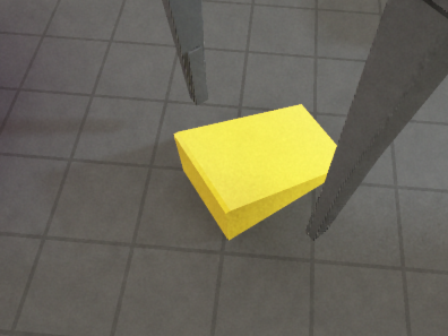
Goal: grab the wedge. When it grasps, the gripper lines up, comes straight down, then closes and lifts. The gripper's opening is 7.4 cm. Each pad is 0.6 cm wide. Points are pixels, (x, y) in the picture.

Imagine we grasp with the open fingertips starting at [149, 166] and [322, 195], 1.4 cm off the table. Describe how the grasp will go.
It slips out as the fingers close.
